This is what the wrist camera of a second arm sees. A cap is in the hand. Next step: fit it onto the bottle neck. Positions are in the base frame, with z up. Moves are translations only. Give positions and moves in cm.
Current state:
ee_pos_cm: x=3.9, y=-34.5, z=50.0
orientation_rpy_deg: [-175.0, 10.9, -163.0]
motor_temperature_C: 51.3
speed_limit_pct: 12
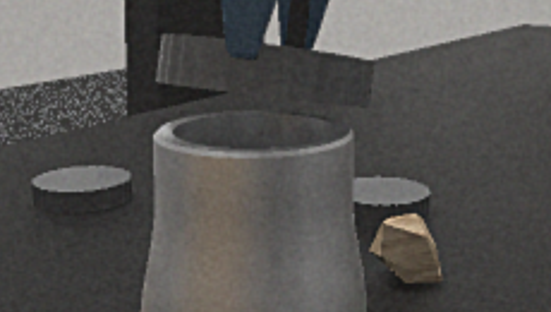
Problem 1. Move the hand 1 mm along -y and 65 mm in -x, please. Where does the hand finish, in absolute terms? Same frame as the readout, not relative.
x=-2.6, y=-34.6, z=50.0
